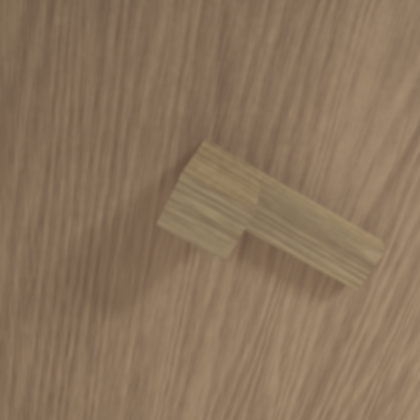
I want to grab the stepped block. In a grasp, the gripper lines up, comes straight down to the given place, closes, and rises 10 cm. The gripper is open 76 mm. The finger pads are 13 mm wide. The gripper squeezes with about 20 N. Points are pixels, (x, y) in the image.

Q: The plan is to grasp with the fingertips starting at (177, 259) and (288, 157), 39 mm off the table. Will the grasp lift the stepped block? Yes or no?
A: Yes
